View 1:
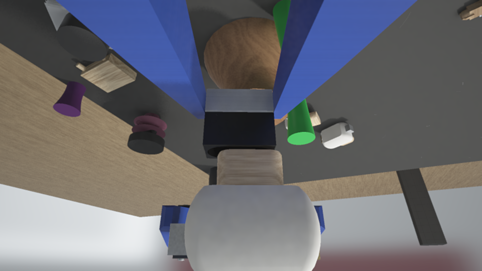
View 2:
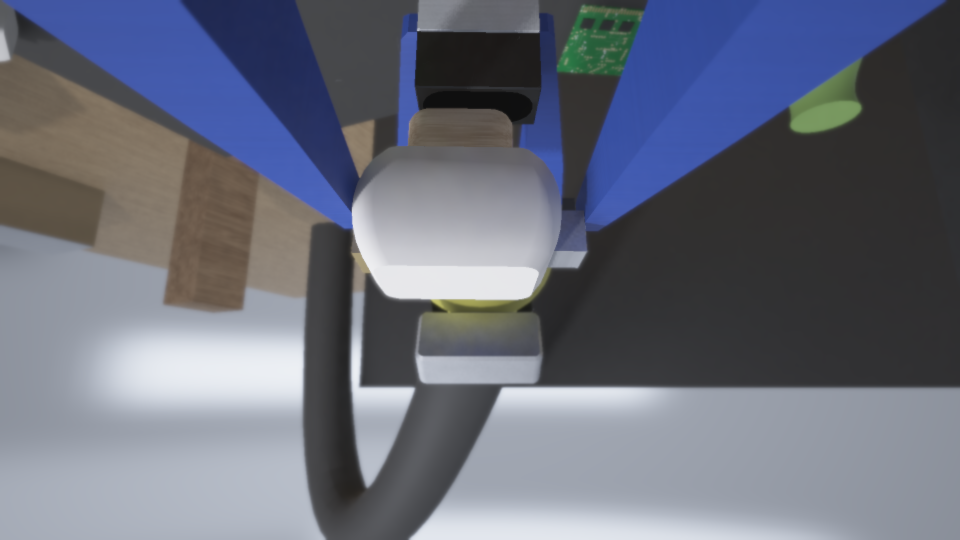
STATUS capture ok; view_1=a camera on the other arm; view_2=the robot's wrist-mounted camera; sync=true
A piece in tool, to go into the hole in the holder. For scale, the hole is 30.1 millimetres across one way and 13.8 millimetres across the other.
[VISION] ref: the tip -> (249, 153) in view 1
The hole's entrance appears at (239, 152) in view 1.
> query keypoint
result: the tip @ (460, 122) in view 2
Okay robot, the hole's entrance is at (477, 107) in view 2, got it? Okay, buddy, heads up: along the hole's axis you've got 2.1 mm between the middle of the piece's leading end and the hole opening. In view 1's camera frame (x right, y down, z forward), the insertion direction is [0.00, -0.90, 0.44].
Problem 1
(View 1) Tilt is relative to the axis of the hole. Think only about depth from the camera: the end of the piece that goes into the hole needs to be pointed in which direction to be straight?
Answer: Away from the camera
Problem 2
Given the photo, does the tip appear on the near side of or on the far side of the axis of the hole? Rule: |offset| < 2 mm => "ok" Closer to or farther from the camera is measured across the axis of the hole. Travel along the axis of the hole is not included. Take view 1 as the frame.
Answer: Near side
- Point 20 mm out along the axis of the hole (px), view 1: (239, 195)
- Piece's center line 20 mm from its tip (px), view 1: (250, 198)
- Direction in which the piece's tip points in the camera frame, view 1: [0.00, -0.93, 0.37]
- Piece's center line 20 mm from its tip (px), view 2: (459, 184)
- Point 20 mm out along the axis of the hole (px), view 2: (477, 173)
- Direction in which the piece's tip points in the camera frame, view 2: [0.01, -0.94, 0.35]
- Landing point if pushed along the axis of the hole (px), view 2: (461, 116)
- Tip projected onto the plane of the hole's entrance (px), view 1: (249, 149)
